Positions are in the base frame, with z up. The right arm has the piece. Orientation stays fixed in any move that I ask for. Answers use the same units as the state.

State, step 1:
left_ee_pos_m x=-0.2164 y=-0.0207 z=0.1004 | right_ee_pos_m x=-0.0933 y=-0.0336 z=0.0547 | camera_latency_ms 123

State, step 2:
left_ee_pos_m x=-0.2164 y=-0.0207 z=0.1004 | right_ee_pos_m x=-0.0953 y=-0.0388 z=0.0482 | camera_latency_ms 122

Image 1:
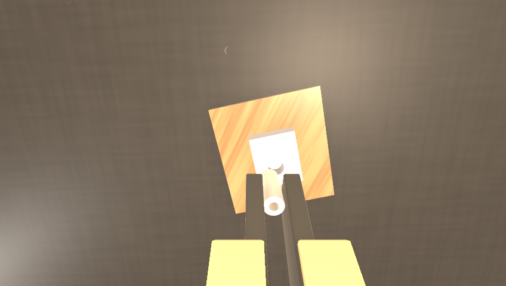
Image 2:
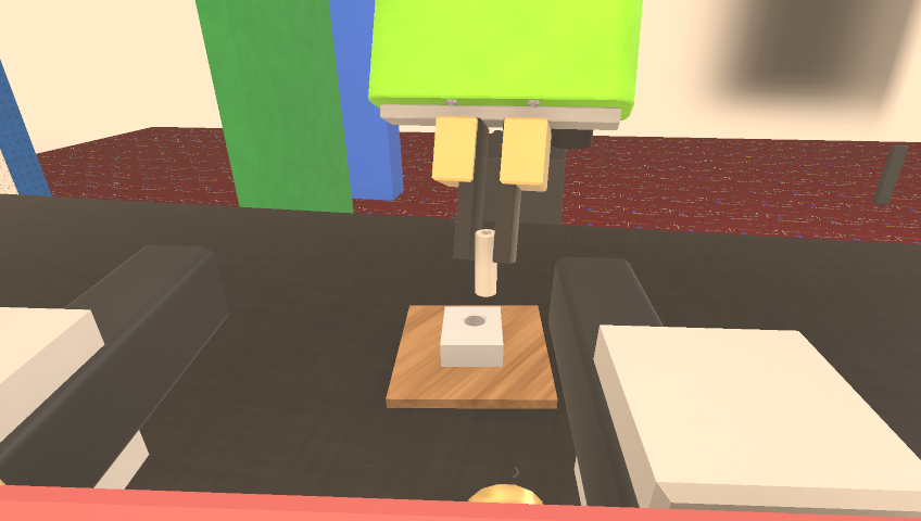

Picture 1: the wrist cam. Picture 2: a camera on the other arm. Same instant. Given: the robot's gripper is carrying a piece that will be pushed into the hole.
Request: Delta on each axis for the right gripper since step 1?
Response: x=-0.0020 y=-0.0052 z=-0.0065

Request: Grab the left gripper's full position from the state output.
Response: x=-0.2164 y=-0.0207 z=0.1004
